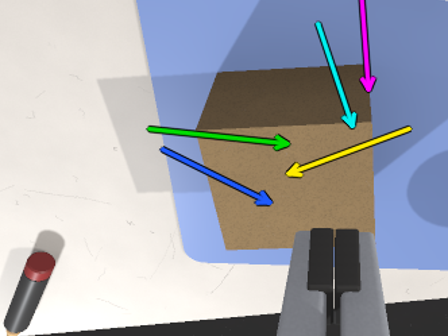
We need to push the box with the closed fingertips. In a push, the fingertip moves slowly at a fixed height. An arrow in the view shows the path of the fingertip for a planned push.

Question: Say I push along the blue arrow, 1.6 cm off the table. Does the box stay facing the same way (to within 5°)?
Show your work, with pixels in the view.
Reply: The push goes from [162, 149] to [269, 202].
In the view, it goes mostly right.
The center of mass is at [295, 158]. Projected to the push's height, it's at [297, 146].
The push's line passes below the center of mass.
Pushing right, below the center of mass, turns it counterclockwise.
Answer: No.
